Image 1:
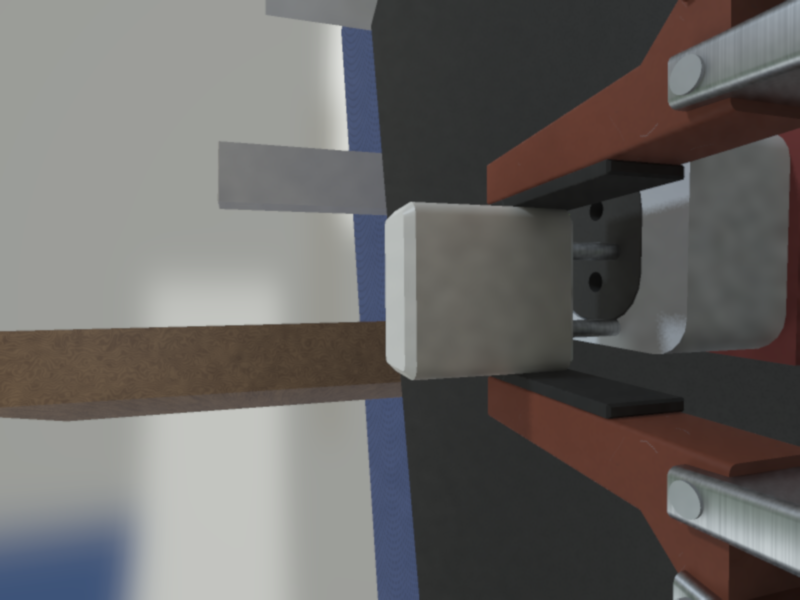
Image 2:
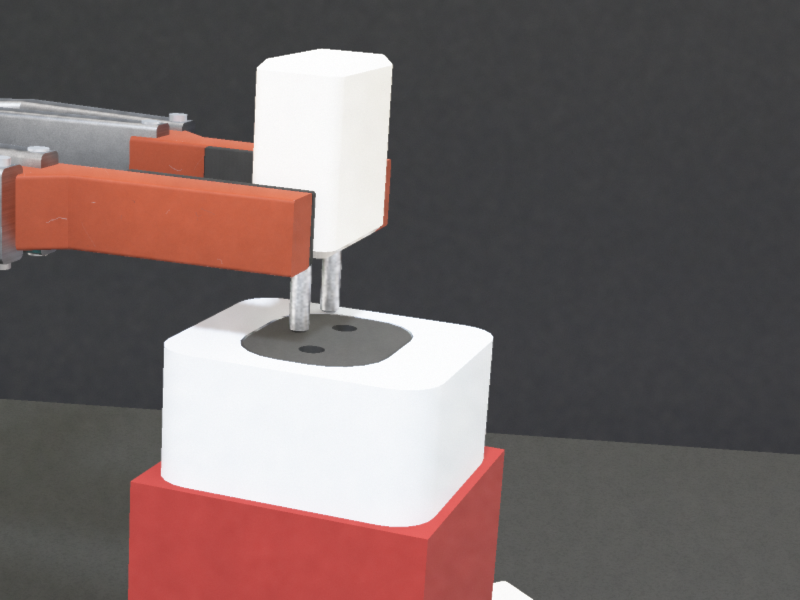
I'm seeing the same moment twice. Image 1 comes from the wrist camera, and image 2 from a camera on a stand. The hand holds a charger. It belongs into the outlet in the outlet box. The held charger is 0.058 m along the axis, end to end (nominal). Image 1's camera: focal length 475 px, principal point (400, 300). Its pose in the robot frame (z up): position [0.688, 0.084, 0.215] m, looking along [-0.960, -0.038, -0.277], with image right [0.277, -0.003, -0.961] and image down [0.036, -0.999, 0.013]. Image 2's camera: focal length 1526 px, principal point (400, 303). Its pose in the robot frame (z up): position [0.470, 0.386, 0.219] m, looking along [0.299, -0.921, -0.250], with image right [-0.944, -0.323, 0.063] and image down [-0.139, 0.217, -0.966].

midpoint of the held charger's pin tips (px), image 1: (615, 289)
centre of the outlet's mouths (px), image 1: (595, 246)
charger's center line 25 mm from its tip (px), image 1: (527, 290)
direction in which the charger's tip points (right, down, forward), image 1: [0.96, -0.01, 0.28]
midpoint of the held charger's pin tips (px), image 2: (314, 320)
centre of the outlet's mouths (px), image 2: (328, 338)
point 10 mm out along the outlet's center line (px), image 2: (330, 293)
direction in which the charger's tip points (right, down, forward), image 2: [-0.06, 0.97, 0.25]
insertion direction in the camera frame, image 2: [-0.06, 0.97, 0.25]
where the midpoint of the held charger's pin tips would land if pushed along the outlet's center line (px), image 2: (314, 321)
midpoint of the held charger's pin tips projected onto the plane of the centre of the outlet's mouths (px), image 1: (616, 289)
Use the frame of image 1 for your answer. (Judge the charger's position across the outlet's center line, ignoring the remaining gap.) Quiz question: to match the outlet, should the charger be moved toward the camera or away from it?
Away from it
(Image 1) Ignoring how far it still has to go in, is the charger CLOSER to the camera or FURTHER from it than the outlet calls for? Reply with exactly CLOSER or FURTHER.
CLOSER
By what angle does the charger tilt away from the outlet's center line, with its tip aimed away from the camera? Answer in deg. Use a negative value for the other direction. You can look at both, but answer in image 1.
0
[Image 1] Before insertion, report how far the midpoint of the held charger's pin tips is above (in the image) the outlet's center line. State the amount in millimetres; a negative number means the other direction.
-11.2
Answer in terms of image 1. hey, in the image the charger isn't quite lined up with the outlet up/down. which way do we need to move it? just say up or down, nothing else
up
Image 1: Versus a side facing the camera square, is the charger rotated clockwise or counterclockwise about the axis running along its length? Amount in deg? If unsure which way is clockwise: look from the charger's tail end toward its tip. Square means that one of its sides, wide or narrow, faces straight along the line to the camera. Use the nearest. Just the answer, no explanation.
0°
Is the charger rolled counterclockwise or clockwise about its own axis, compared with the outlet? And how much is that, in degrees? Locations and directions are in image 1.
1° counterclockwise
